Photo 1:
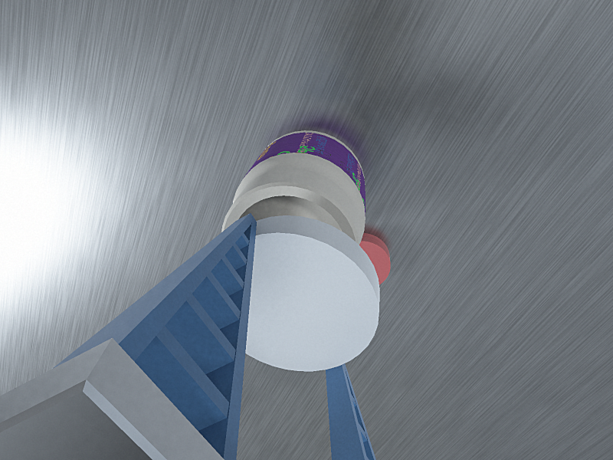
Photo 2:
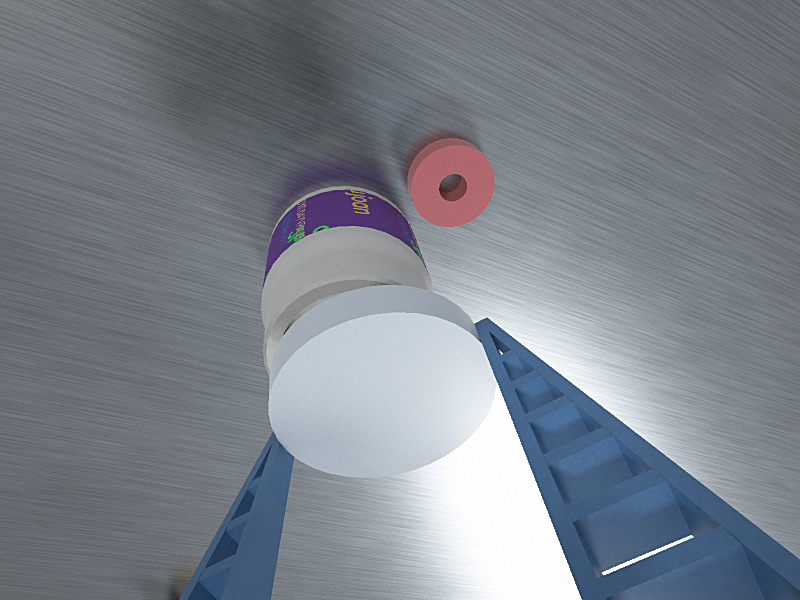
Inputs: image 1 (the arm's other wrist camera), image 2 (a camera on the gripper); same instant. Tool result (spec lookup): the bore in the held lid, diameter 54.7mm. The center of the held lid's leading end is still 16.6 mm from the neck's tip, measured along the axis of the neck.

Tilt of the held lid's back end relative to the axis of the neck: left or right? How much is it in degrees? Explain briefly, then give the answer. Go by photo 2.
Leading end at (379, 373)
10 mm back along its center line: (385, 400)
If it were straight, that would be at (383, 398)
The difference has a component of 1.1 px right
At about 3.9 px/mm, that's 1.1 / 3.9 = 0.3 mm
Its back end leans asin(0.3 / 10) = 2° that way, so its leading end points left
So: right, 2°
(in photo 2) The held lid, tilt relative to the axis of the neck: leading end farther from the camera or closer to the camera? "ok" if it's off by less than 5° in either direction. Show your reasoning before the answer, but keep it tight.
Leading end at (379, 373)
10 mm back along its center line: (385, 400)
If it were straight, that would be at (383, 398)
The difference has a component of 1.6 px farther from the camera
At about 2.89 px/mm, that's 1.6 / 2.89 = 0.6 mm
Its back end leans asin(0.6 / 10) = 3° that way, so its leading end points closer to the camera
So: ok
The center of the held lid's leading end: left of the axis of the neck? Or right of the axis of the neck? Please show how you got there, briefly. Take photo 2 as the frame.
Leading end at (379, 373), neck at (354, 354)
Gap along the axis ≈ 16.6 mm
Pushed straight on, it lands at (373, 337)
Its miss has a component of 21.3 px right
Scale that way ≈ 3.34 px/mm
Offset = 21.3 / 3.34 = 6.4 mm
So: right
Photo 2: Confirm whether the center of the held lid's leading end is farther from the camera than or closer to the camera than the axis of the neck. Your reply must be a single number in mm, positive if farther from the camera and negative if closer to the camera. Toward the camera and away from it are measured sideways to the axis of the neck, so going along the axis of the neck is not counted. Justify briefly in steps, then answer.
Photo 2: leading end at (379, 373), neck at (354, 354)
Photo 1: leading end at (296, 287), neck at (288, 248)
Let g be the gap along the axis, d the offset away from photo 2's camera, and s the offset to the right in photo 2
s ≈ 6.4 mm
In photo 2 it looks 6.1 mm out along the axis: 0.62 g + 0.79 d - 0.03 s = 6.1
In photo 1 it looks 6.9 mm across the axis (right is positive): -0.94 d + 0.35 s = 6.9
Solving: g = 16.5 mm, d = -5.0 mm
So: -5.0
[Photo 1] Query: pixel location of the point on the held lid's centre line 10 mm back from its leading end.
(290, 306)
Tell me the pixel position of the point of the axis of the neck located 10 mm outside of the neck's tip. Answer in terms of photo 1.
(284, 262)
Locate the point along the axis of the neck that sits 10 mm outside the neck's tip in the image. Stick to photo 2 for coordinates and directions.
(356, 375)
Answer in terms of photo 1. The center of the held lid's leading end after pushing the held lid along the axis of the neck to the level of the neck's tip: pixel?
(302, 262)
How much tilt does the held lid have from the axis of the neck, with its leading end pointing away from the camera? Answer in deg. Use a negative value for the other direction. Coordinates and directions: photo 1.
-3
